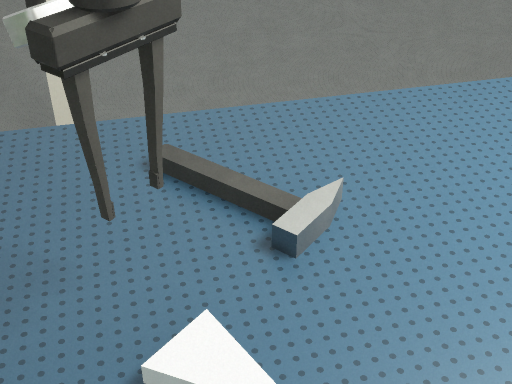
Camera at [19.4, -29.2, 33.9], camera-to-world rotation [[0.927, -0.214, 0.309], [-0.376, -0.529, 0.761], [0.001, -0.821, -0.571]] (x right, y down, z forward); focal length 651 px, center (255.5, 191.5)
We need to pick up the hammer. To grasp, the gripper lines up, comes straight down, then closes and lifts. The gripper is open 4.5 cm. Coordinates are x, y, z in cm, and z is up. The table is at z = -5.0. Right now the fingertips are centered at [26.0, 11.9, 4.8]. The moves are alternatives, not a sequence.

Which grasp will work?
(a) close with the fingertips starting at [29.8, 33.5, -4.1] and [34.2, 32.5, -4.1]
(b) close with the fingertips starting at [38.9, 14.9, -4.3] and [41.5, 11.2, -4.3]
(b)

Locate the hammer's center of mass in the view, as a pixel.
[299, 214]
